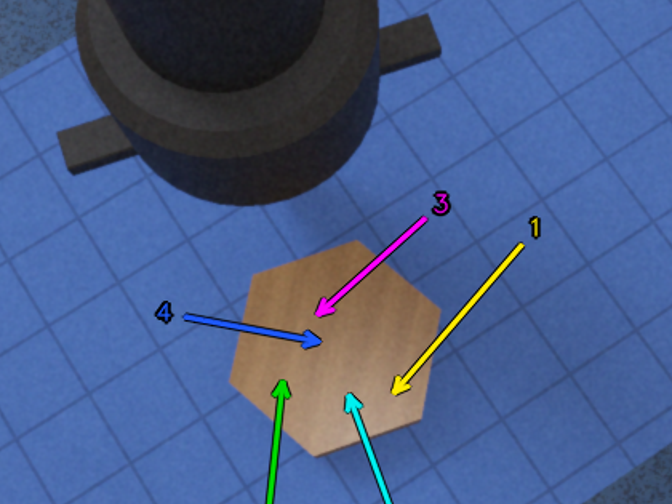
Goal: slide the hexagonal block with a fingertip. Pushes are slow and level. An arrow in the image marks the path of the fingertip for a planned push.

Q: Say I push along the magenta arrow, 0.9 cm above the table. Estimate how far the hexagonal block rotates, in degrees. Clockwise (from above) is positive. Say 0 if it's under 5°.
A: -23
